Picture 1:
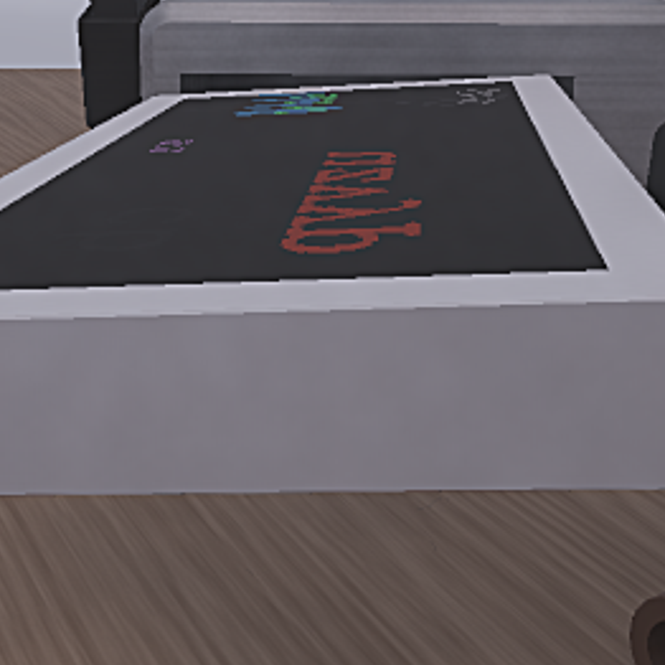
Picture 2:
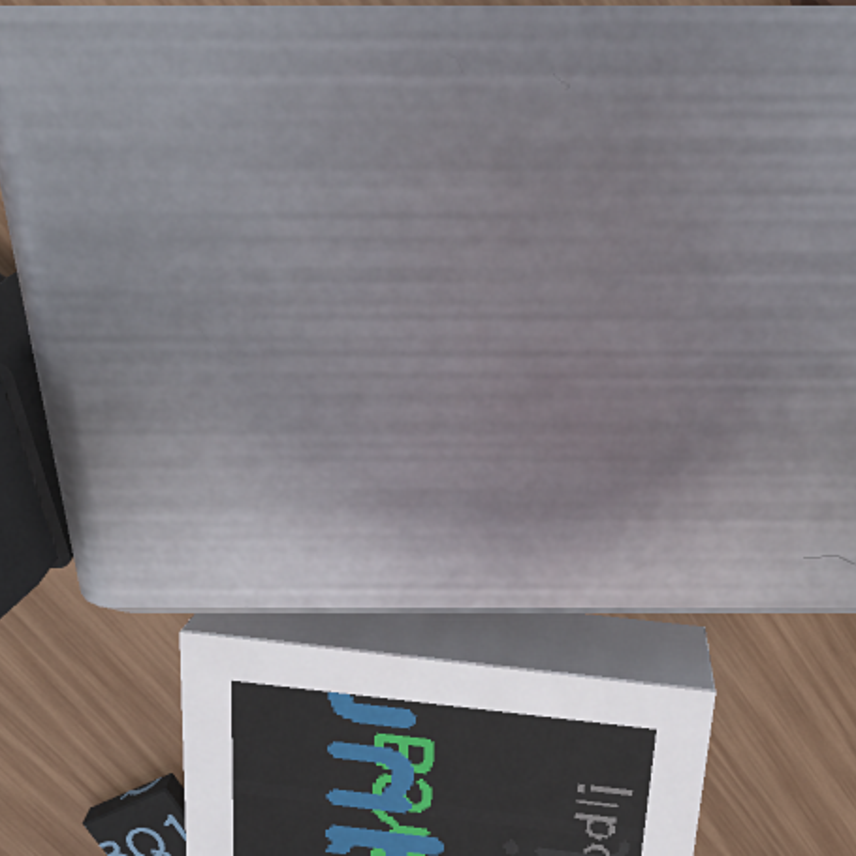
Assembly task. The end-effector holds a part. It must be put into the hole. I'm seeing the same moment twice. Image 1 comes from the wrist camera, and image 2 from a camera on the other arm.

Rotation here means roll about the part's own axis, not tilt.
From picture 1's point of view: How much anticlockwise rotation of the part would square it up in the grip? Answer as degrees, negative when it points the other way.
-3
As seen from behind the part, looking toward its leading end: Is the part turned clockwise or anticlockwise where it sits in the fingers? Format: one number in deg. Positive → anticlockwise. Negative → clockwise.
3
